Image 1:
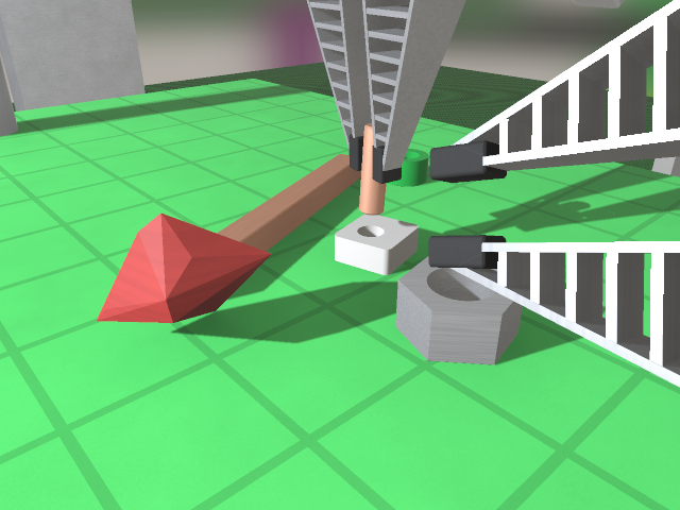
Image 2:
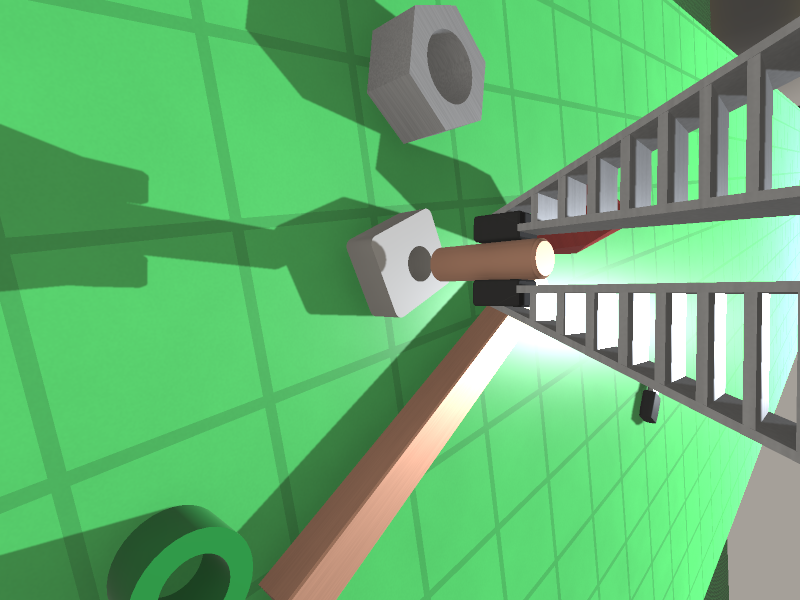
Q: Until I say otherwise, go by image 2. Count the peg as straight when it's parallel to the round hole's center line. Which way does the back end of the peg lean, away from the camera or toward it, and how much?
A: Toward the camera, 3.1 degrees.

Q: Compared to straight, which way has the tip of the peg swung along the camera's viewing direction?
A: Away from the camera

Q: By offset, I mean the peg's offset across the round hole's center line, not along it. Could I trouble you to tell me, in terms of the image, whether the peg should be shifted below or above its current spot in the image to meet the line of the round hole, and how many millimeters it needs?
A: Above, 0.7 mm

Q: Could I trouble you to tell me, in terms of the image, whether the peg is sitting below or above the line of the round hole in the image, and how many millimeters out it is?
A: Below, 0.7 mm

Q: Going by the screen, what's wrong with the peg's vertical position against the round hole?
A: It's low
